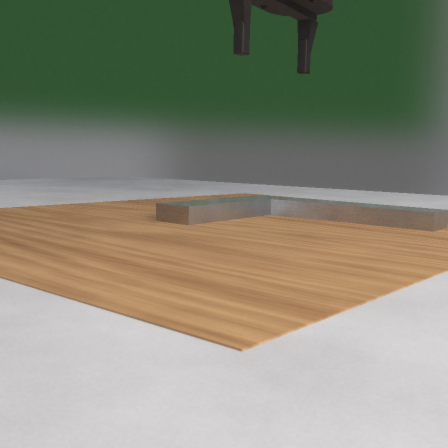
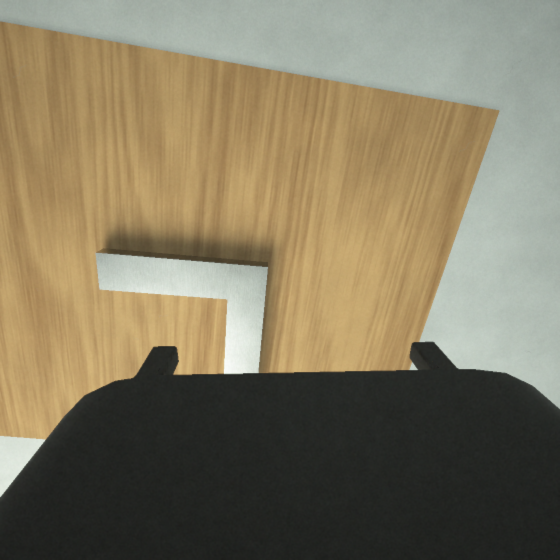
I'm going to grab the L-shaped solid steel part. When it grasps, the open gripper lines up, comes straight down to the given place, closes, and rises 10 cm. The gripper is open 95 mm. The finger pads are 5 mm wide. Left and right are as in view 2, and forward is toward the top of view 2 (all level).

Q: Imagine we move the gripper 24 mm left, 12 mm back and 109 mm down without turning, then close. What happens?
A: A finger hits the L-shaped solid steel part on the way in.

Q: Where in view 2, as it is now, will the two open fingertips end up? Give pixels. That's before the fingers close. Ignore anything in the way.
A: [185, 282] and [314, 281]

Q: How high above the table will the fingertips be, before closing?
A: 3 mm
